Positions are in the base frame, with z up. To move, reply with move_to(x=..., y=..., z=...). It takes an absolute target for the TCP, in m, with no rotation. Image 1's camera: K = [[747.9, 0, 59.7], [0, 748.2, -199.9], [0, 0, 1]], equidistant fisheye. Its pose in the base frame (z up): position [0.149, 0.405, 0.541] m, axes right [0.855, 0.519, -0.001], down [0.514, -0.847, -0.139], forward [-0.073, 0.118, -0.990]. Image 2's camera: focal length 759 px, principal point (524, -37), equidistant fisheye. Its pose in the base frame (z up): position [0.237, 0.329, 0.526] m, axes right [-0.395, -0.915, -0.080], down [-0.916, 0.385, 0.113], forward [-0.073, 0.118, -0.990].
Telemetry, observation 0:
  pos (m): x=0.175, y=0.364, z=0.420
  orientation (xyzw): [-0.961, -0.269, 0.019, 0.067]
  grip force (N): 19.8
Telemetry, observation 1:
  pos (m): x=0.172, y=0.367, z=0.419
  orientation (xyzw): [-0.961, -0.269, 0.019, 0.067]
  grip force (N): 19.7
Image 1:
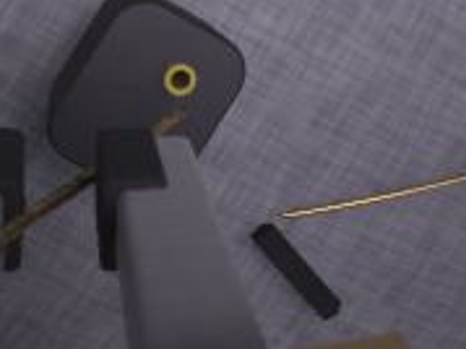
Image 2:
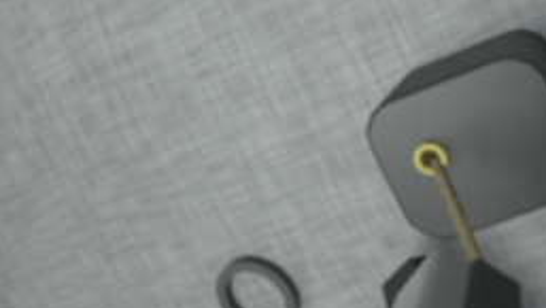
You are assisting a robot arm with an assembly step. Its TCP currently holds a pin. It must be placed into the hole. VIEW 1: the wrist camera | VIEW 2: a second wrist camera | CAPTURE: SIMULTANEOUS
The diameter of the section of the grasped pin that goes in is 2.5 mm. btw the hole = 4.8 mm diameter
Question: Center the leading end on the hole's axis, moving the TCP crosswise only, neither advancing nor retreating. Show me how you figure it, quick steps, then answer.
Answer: Now at x=0.172, y=0.367, z=0.419
Move by x=-0.003, y=0.004, z=0.000
x: 0.172 - 0.003 = 0.169
y: 0.367 + 0.004 = 0.371
z: 0.419 + 0.000 = 0.419
Answer: move_to(x=0.169, y=0.371, z=0.419)
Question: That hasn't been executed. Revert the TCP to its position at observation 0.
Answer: move_to(x=0.175, y=0.364, z=0.420)
